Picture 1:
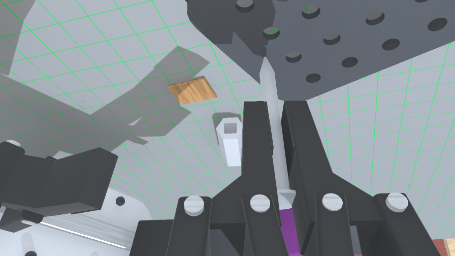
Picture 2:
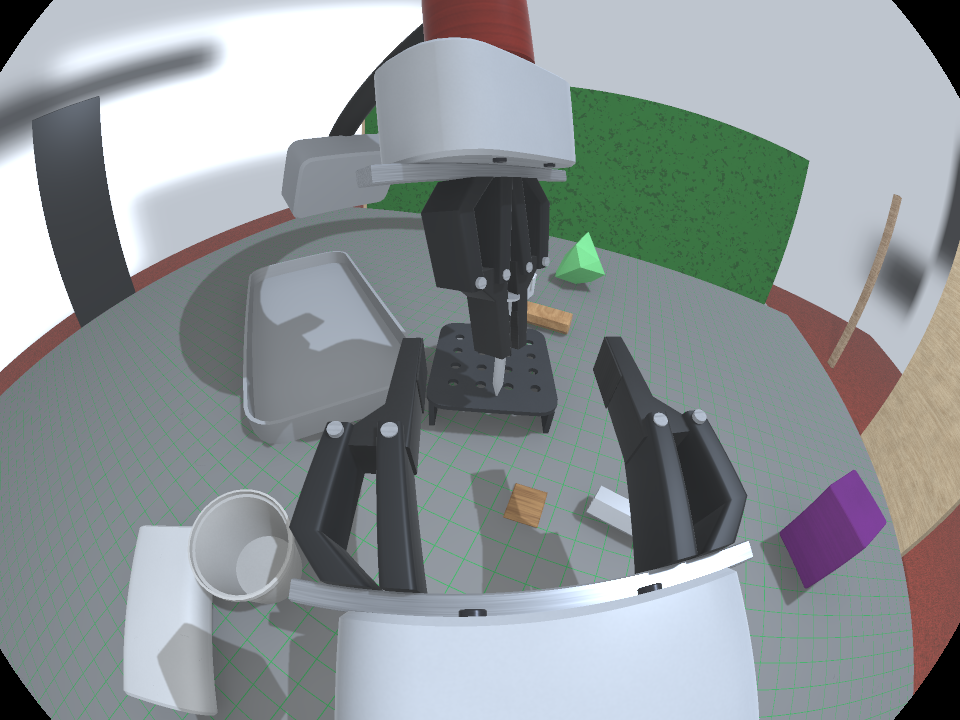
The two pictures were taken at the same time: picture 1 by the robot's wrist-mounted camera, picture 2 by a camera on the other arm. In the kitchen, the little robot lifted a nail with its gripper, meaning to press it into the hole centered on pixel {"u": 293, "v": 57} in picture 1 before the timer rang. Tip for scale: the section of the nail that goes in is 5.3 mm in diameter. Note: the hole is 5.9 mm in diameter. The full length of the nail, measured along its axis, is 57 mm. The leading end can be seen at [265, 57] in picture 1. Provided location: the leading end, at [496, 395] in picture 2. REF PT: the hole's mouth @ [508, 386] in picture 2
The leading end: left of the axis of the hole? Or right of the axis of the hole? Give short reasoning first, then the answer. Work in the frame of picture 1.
Leading end at [265, 57], hole at [293, 57]
Gap along the axis ≈ 0.2 mm
Pushed straight in, it lands at [265, 57]
Its miss has a component of 28.4 px left
Scale that way ≈ 2.76 px/mm
Offset = 28.4 / 2.76 = 10.3 mm
Final answer: Left
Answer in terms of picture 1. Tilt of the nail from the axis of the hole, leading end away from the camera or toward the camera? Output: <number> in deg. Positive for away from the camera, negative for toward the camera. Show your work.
Leading end at [265, 57]
50 mm back along its center line: [279, 180]
If it were straight, that would be at [271, 184]
The difference has a component of 3.1 px toward the camera
At about 1.38 px/mm, that's 3.1 / 1.38 = 2.2 mm
Its back end leans asin(2.2 / 50) = 3° that way, so its leading end points away from the camera
Final answer: +3
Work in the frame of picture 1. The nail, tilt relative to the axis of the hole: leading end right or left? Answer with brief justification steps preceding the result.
Leading end at [265, 57]
50 mm back along its center line: [279, 180]
If it were straight, that would be at [271, 184]
The difference has a component of 8.4 px right
At about 3.43 px/mm, that's 8.4 / 3.43 = 2.4 mm
Its back end leans asin(2.4 / 50) = 3° that way, so its leading end points left
Final answer: Left
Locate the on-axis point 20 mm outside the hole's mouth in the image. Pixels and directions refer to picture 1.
[298, 101]
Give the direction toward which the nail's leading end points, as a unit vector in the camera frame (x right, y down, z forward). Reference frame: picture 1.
[-0.02, -0.82, 0.57]
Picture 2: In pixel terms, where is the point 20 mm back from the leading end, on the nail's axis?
[499, 363]
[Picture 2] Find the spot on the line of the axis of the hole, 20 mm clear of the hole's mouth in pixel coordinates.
[513, 356]
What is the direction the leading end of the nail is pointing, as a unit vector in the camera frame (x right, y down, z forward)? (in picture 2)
[-0.04, 0.83, 0.55]
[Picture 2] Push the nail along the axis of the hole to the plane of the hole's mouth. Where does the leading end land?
[496, 395]
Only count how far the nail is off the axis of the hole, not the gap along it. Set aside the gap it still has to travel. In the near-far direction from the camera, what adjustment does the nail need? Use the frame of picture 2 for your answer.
Move it farther from the camera.
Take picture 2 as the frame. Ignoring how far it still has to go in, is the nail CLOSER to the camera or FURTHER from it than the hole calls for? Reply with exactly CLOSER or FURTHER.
CLOSER
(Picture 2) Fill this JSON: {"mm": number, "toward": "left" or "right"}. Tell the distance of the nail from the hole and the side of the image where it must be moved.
{"mm": 5.5, "toward": "right"}
